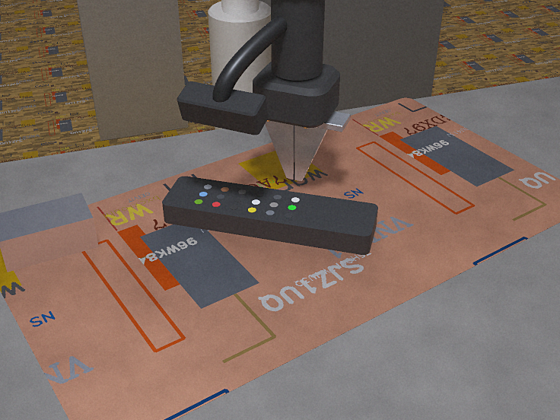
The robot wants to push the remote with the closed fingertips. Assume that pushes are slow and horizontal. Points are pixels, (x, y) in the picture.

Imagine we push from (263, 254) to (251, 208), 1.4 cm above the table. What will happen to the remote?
It slides, and turns clockwise by about 15° (seen from above).

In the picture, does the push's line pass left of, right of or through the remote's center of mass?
Left of it

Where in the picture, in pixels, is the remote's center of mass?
(269, 213)
